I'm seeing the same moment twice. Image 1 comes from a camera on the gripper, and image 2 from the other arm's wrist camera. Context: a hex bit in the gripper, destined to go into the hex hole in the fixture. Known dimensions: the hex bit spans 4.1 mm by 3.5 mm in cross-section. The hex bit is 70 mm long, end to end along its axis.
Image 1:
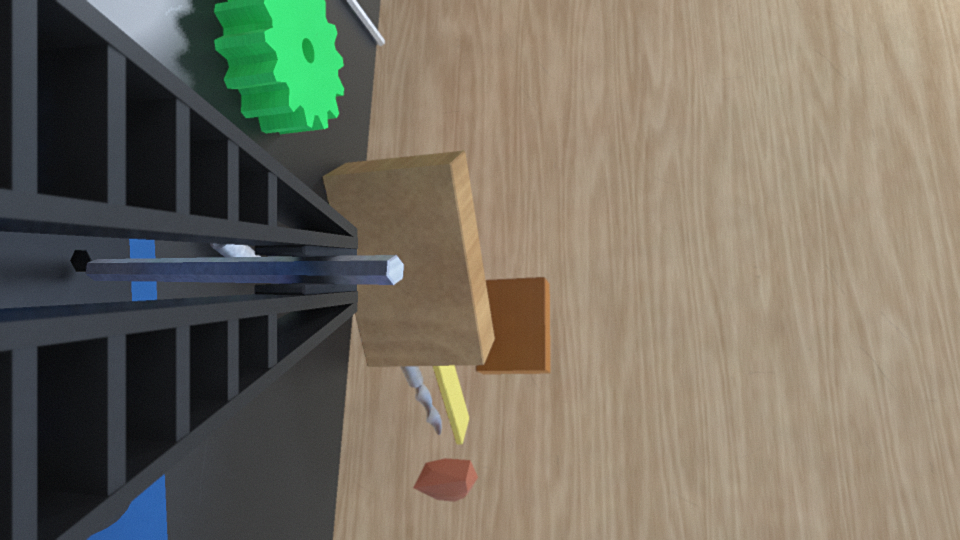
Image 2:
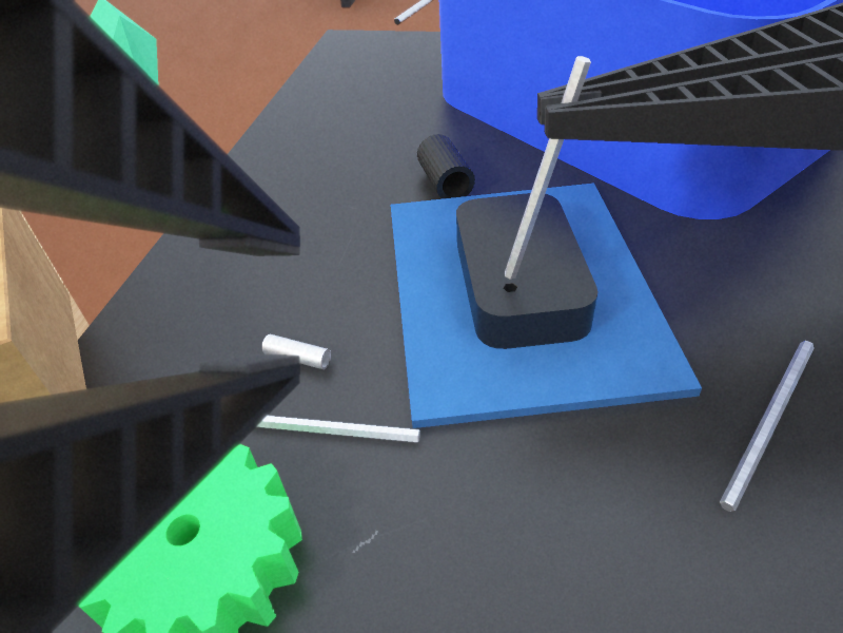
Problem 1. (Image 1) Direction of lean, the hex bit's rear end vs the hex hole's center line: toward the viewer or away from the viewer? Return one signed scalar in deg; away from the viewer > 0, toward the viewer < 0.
-15
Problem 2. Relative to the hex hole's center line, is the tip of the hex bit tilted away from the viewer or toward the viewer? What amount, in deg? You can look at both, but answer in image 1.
Away, 15°
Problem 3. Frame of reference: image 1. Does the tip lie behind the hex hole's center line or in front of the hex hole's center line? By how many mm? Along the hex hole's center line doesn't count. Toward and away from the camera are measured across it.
In front, 0.2 mm
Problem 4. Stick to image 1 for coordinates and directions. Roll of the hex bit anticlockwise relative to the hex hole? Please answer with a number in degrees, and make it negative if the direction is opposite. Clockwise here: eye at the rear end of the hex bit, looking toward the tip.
22
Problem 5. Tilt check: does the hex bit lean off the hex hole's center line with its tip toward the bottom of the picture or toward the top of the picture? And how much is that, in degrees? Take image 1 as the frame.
Up, 2°
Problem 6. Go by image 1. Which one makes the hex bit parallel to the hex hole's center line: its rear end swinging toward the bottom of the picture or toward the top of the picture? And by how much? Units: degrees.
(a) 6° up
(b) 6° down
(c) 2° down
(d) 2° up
d
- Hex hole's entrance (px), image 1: [81, 260]
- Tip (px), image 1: [95, 269]
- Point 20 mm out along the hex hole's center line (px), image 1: [170, 254]
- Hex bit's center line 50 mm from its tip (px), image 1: [289, 269]
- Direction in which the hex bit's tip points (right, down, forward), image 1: [-0.87, 0.00, 0.49]
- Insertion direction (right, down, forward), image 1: [-0.97, 0.05, 0.26]
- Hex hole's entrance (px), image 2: [510, 287]
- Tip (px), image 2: [509, 276]
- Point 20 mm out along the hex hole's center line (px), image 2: [512, 238]
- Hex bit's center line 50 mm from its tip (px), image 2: [559, 131]
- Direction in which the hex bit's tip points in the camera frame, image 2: [-0.18, 0.76, 0.62]
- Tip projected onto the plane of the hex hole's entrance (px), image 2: [509, 283]
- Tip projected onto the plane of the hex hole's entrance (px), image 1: [81, 270]
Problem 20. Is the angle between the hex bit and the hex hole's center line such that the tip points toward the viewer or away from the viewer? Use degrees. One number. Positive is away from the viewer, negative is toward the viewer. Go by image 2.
-6
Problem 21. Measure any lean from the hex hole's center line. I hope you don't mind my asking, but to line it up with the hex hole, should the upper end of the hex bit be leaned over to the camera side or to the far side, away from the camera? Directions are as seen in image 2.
Camera side
